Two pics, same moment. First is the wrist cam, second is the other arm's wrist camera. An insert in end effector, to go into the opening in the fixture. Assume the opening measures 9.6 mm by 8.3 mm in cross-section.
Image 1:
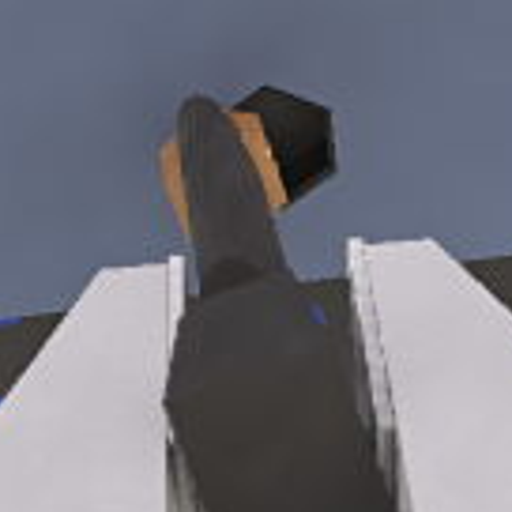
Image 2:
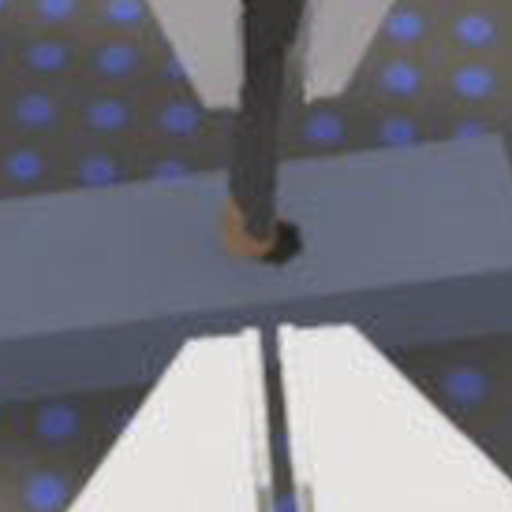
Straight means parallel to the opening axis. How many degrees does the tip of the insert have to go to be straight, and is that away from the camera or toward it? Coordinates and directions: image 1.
9°, toward the camera
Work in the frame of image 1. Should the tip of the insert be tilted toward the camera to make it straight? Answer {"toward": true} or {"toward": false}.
{"toward": true}
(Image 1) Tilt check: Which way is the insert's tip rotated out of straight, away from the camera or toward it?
The tip is rotated 9° away from the camera.
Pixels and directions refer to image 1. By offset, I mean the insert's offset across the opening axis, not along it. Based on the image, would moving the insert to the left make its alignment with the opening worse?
Yes
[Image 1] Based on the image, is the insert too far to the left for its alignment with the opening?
Yes
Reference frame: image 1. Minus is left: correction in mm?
4.2 mm
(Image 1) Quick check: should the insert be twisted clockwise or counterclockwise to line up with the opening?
clockwise
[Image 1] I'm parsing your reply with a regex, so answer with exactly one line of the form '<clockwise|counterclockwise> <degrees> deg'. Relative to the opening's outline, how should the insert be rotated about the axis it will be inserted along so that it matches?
clockwise 12 deg
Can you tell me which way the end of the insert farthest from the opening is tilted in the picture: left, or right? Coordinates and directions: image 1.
Right
